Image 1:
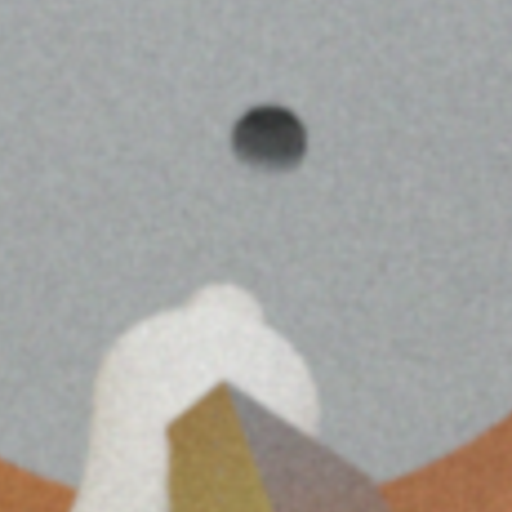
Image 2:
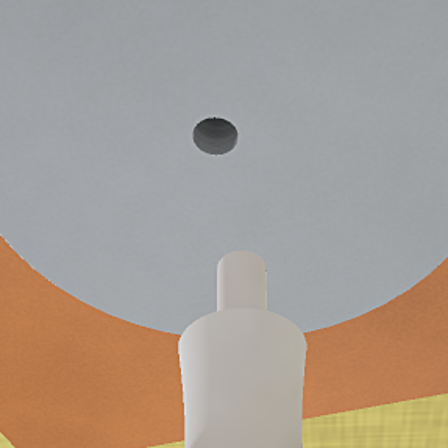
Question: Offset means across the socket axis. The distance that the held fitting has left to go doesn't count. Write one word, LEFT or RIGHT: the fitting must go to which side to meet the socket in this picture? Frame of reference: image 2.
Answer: LEFT
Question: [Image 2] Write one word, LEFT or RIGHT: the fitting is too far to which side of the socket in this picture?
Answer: RIGHT
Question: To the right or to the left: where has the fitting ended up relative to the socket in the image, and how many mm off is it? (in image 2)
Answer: To the right, 4.6 mm
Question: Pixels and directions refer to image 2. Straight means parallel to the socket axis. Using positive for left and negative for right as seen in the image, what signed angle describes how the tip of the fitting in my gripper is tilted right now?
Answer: 2°
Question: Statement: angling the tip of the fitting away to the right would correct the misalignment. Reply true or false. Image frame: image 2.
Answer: true
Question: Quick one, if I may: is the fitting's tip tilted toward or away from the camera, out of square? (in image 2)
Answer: Toward
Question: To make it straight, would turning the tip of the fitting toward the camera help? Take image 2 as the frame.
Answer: No
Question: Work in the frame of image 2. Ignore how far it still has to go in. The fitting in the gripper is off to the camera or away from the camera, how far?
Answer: To the camera, 0.7 mm.
